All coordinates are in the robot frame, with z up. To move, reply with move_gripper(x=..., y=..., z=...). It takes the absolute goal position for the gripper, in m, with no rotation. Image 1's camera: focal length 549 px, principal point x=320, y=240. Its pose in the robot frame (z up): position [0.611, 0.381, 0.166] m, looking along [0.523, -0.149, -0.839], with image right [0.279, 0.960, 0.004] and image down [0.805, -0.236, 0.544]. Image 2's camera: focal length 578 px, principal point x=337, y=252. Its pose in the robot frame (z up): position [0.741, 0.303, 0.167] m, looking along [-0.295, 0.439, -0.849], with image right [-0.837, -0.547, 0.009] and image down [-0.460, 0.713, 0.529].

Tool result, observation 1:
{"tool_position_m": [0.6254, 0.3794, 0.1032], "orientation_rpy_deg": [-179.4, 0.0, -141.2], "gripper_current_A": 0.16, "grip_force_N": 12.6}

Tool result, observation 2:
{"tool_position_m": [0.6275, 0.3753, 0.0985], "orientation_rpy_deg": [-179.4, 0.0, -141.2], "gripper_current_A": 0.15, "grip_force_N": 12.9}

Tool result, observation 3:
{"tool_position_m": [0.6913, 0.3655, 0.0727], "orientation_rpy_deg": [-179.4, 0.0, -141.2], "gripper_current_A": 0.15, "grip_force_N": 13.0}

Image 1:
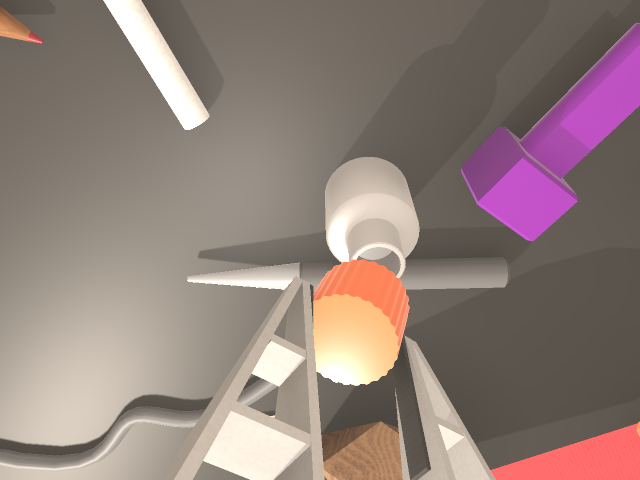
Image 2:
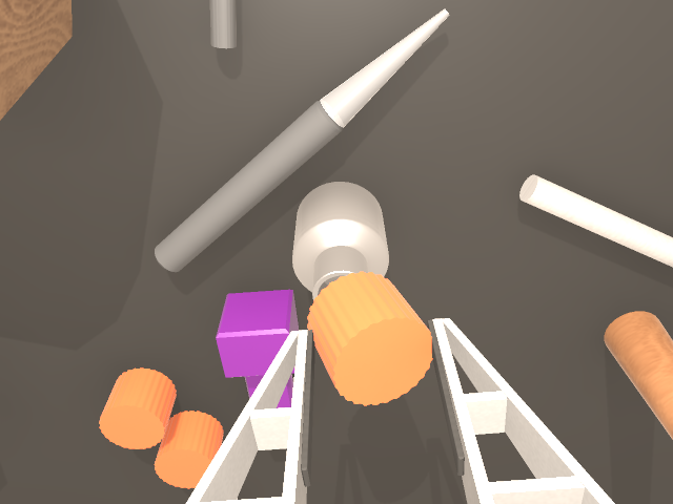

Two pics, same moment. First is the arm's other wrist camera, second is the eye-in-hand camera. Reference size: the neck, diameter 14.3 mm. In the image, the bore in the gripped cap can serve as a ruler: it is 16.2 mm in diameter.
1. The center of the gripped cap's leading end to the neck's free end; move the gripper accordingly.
move_gripper(x=0.6913, y=0.3703, z=0.0603)
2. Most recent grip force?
13.0 N
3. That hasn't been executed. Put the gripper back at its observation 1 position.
move_gripper(x=0.6254, y=0.3794, z=0.1032)
